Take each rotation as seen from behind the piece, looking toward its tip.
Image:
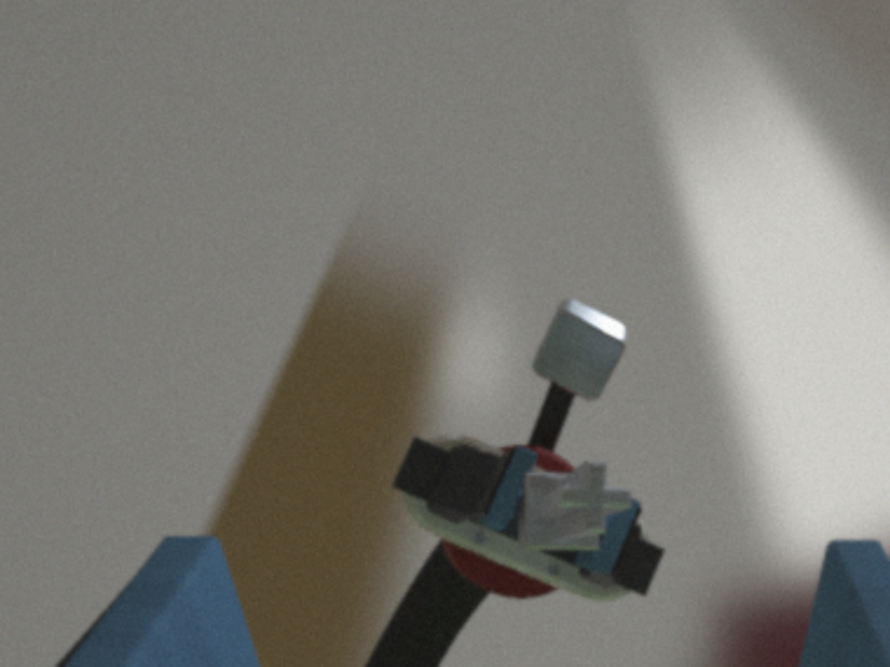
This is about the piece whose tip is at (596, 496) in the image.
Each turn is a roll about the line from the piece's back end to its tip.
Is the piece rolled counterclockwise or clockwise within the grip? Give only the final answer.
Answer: clockwise
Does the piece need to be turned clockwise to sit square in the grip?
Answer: no
